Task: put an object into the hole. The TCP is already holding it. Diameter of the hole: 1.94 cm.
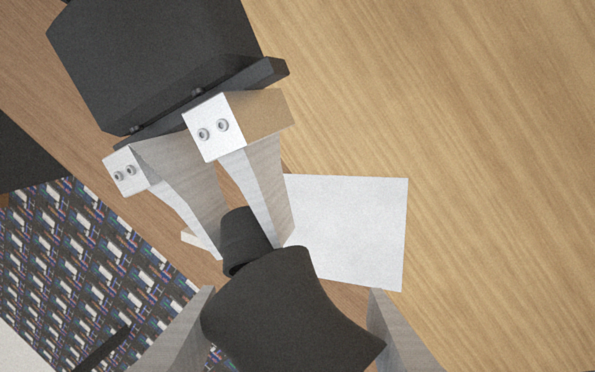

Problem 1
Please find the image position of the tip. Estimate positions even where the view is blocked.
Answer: [249, 275]

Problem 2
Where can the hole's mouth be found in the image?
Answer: [252, 270]

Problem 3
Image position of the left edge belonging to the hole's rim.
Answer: [228, 272]

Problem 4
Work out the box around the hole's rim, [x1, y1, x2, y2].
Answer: [228, 261, 276, 278]

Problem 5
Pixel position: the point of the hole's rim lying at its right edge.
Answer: [276, 268]

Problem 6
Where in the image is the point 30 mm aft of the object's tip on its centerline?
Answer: [299, 351]

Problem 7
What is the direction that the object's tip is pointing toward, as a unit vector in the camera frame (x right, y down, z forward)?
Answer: [-0.60, -0.60, 0.53]

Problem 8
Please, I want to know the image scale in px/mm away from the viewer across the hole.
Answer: 0.9

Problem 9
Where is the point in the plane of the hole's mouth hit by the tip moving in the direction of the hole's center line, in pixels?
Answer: [249, 259]

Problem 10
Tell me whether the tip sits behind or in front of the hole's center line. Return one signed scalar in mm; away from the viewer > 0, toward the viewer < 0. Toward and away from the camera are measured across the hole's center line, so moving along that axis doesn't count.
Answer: -11.9

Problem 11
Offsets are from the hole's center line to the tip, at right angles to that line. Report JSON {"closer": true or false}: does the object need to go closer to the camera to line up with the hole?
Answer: {"closer": false}

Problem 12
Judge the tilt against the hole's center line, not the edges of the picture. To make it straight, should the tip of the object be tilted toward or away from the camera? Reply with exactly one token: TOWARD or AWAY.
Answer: TOWARD

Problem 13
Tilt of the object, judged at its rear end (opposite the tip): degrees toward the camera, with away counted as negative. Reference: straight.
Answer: 8°

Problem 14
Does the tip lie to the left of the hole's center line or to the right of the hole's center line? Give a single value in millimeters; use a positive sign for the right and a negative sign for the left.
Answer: -1.3

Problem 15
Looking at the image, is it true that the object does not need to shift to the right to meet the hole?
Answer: No

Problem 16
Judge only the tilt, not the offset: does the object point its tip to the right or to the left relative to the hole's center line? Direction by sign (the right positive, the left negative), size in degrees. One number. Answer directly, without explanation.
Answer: -28

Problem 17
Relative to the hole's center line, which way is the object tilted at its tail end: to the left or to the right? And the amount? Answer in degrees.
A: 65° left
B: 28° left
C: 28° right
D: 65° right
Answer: C

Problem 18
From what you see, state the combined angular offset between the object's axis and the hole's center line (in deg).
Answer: 29°
